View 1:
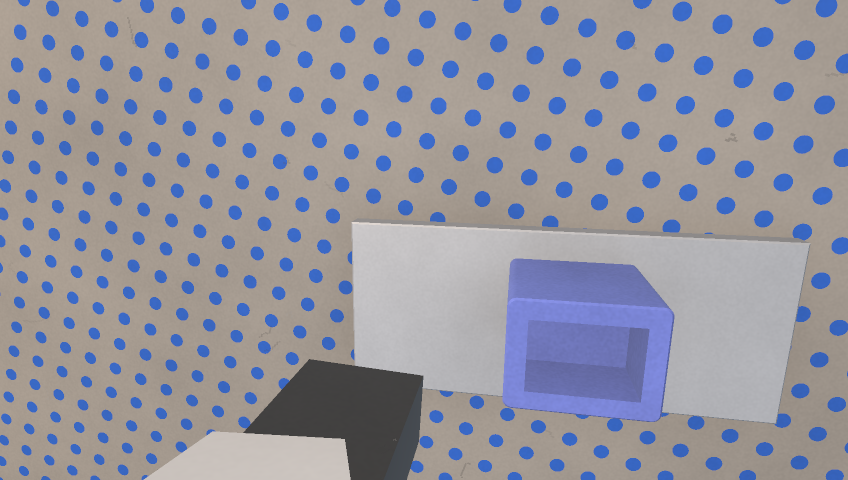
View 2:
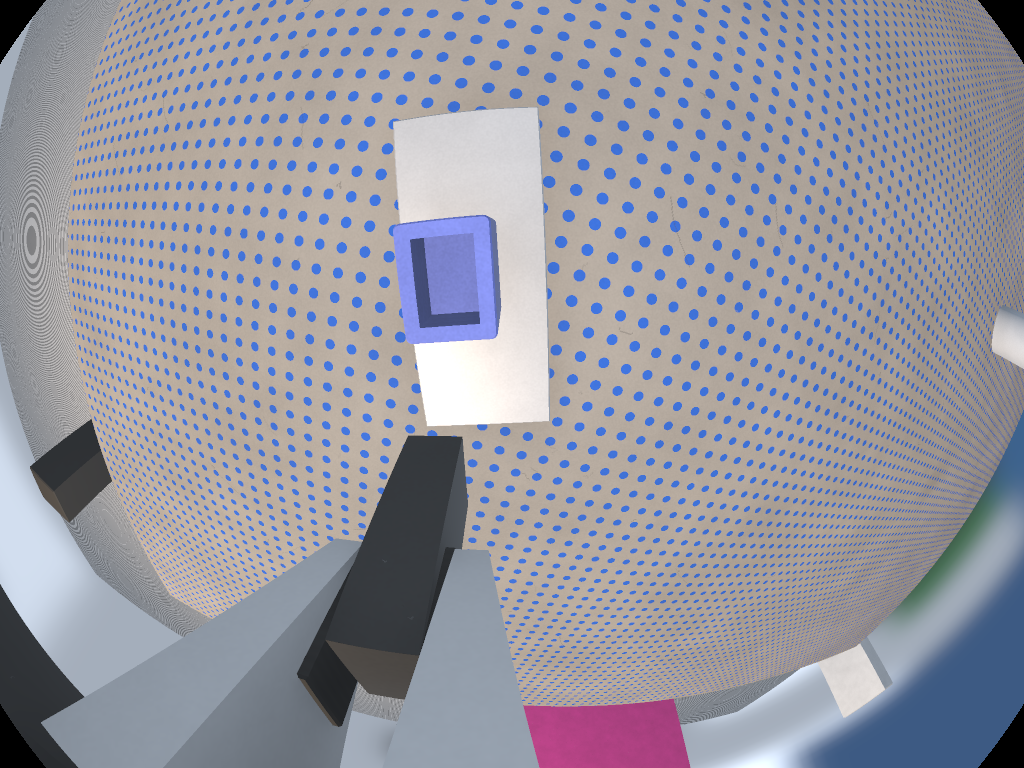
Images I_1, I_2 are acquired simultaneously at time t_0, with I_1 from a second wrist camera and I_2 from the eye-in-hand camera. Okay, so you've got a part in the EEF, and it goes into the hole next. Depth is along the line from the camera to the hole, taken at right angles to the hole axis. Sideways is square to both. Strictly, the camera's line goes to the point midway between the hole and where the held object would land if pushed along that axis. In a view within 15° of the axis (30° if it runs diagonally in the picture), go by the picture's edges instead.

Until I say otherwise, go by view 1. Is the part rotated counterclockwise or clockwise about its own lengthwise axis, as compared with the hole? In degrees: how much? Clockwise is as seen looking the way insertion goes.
3° clockwise
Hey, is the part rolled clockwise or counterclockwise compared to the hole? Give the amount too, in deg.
3° clockwise
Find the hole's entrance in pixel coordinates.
[584, 361]
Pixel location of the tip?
[364, 400]
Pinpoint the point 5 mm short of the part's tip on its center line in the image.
[353, 418]
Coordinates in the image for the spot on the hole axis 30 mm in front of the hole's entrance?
[613, 467]
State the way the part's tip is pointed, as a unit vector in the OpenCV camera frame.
[0.17, -0.22, 0.96]
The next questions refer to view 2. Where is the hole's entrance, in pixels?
[445, 281]
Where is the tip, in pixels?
[439, 471]
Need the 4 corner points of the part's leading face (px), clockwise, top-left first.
[408, 435], [462, 436], [468, 504], [419, 502]
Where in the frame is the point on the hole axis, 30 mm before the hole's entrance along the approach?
[411, 309]
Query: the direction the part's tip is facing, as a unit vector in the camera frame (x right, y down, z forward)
[0.00, -0.40, 0.92]
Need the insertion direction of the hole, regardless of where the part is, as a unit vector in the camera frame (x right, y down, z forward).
[0.00, -0.40, 0.92]
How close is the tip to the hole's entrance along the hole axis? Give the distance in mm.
23.3 mm
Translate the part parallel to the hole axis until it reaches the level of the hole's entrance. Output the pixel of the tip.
[454, 417]
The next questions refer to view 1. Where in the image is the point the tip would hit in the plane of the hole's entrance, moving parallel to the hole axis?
[399, 337]
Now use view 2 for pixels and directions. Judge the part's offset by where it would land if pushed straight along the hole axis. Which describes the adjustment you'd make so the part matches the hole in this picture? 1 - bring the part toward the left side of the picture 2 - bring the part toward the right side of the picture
1
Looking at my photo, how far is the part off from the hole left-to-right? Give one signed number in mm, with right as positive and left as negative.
+16.2 mm
